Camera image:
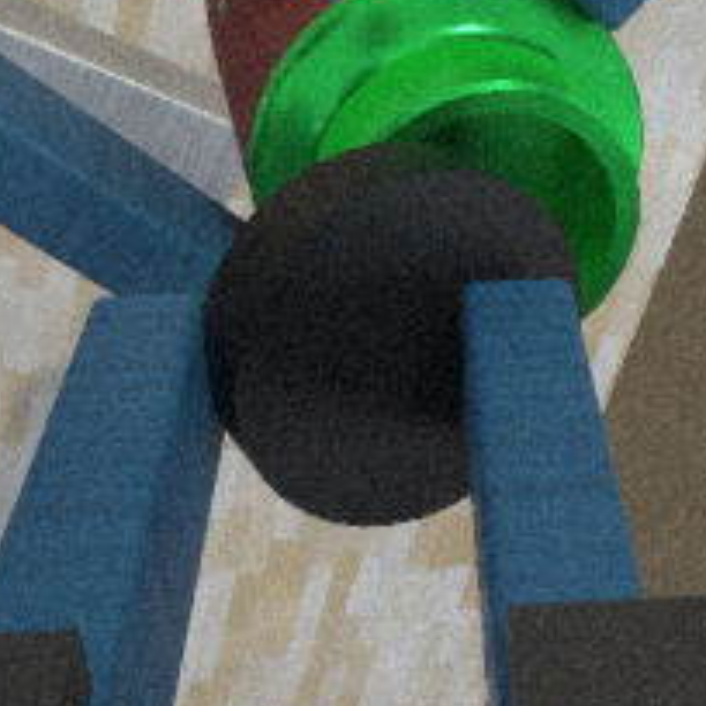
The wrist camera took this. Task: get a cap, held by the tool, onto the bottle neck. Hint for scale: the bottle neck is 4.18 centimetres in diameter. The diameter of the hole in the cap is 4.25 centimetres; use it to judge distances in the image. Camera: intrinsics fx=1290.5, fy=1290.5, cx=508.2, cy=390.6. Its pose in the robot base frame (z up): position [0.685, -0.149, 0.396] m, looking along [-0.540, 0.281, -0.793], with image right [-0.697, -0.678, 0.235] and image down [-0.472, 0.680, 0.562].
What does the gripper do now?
Tilt the cap's tail end 16° left, pivoting on its leading end. Shift the cap 17.4 mm right. Then push it straight on.
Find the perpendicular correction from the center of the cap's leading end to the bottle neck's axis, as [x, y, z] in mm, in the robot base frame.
[-8.0, -15.4, -0.5]
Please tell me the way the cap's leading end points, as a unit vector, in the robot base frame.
[0.17, 0.26, -0.95]
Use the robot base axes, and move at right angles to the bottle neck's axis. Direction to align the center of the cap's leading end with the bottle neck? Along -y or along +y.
-y
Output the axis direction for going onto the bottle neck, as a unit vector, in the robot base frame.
[0.04, 0.01, -1.00]
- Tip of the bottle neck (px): (490, 236)
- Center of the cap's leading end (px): (378, 320)
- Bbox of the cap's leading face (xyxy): [198, 141, 533, 481]
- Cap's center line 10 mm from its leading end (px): (415, 353)
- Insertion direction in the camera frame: [-0.27, -0.57, 0.77]
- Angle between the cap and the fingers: 27°
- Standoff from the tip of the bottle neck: 7.2 mm
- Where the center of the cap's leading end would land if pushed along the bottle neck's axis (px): (367, 290)
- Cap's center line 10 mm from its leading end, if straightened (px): (394, 365)
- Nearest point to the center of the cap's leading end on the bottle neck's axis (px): (505, 264)
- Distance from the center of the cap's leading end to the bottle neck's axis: 17.4 mm
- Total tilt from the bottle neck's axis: 16°
